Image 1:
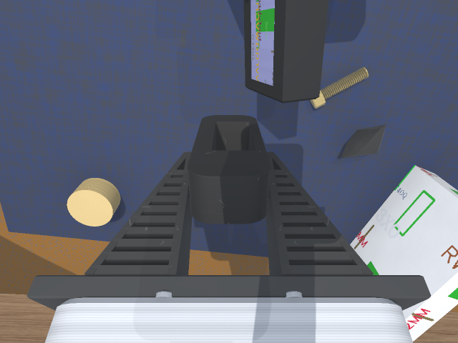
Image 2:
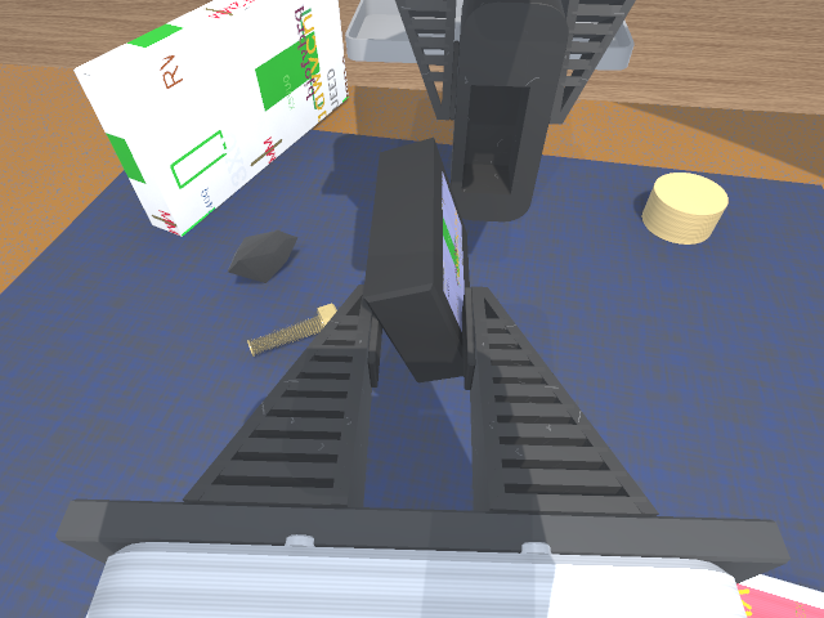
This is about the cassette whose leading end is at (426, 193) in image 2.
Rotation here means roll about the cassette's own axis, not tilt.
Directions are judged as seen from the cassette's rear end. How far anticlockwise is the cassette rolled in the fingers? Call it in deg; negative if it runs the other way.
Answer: 19

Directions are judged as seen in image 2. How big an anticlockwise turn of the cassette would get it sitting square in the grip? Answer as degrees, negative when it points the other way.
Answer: -19
